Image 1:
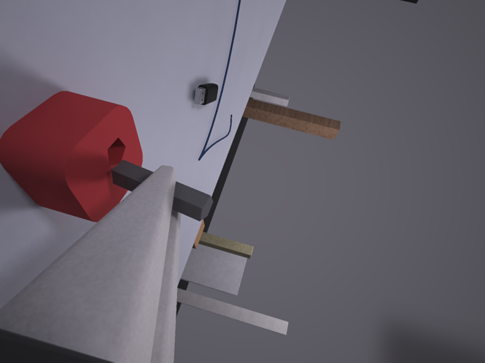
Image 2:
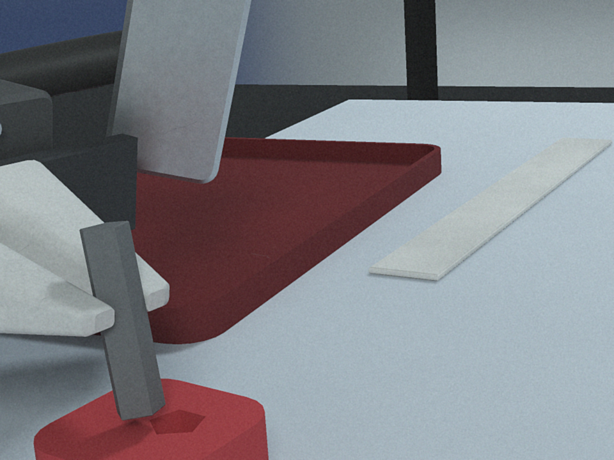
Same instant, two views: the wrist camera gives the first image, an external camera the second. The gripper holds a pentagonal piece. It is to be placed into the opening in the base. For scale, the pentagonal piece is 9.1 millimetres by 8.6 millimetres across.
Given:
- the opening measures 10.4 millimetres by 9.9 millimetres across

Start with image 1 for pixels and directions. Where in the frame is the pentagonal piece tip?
(120, 171)

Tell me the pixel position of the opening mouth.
(116, 152)

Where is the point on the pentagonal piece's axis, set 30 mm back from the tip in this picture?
(194, 203)

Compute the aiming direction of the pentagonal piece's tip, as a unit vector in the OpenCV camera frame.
[-0.91, -0.36, 0.20]

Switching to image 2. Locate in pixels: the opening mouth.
(176, 422)

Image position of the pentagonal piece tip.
(140, 411)

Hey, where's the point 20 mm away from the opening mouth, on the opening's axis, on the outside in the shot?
(166, 320)

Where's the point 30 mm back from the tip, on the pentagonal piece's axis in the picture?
(107, 251)

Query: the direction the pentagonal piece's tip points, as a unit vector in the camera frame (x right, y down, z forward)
[0.17, 0.97, 0.15]

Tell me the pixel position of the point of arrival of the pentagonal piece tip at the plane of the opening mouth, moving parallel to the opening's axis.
(142, 426)

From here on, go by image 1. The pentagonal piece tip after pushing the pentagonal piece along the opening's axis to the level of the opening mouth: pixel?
(112, 169)

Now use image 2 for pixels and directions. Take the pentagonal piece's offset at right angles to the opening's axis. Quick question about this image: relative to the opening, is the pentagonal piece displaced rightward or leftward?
It's displaced leftward.

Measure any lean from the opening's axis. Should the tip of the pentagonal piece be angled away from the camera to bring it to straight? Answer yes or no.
yes

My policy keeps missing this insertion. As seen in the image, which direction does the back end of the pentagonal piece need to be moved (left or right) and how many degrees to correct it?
Right, 5 degrees

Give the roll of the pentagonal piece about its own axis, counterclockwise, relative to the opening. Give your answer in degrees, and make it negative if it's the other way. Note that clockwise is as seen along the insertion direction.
0

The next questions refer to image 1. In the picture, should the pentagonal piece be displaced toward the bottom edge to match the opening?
No

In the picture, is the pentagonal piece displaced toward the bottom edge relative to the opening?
Yes
